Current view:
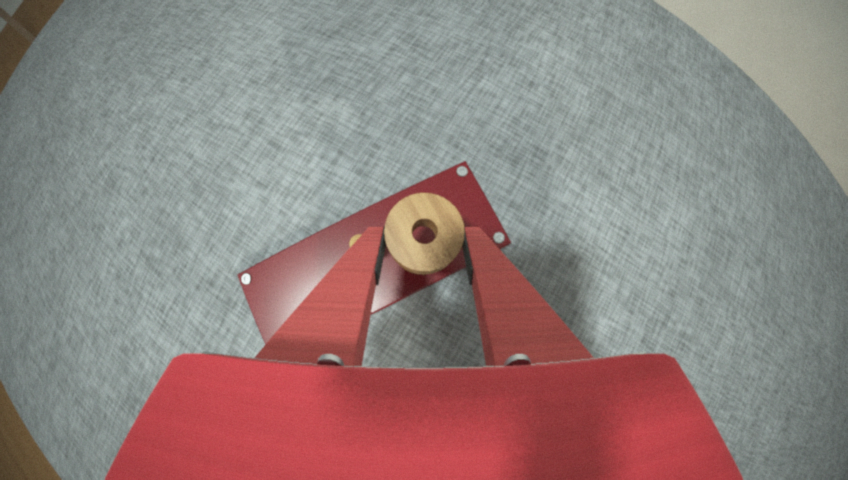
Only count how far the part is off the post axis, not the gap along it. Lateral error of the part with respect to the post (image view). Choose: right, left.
Right

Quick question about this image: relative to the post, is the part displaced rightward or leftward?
It's displaced rightward.

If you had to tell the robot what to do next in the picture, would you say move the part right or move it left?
I'd say move it left.
